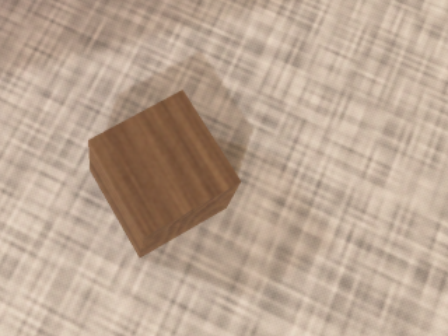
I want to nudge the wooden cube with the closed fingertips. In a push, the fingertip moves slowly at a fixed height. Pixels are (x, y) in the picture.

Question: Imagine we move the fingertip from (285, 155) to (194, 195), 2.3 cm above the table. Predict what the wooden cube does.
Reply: It slides, and turns clockwise by about 20° (seen from above).
